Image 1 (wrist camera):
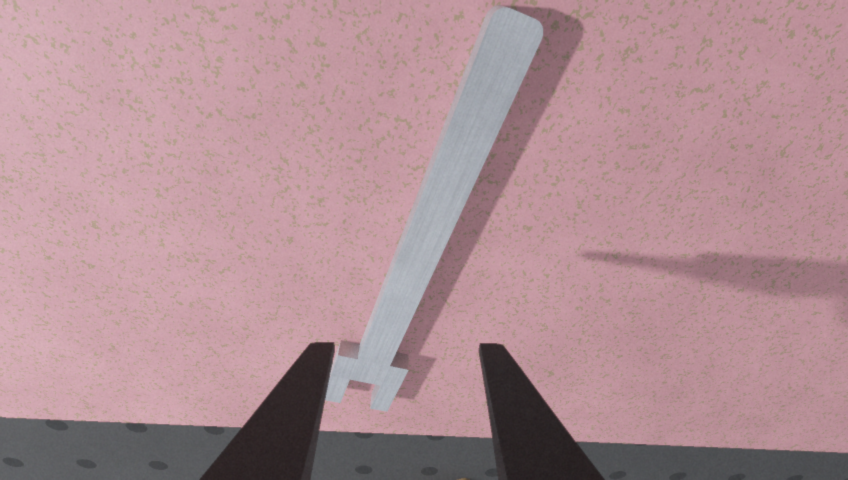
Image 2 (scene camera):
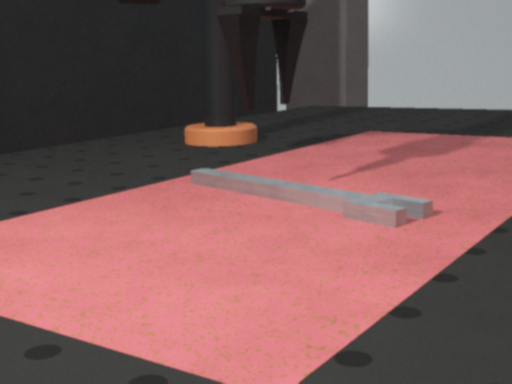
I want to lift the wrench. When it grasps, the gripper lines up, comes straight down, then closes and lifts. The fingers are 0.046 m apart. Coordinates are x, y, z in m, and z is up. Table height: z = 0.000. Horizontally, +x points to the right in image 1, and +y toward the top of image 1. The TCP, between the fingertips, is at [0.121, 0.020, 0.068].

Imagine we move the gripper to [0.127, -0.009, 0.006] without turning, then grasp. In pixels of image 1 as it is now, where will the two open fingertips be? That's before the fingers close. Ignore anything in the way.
[375, 286] and [469, 287]

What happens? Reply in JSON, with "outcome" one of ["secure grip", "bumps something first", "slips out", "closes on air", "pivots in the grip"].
{"outcome": "secure grip"}

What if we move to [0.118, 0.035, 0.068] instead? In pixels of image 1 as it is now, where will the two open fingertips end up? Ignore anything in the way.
[319, 310] and [474, 312]

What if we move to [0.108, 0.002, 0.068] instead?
[304, 382] and [438, 382]

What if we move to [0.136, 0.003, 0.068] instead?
[384, 377] and [518, 378]

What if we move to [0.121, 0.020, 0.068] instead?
[334, 345] and [479, 347]
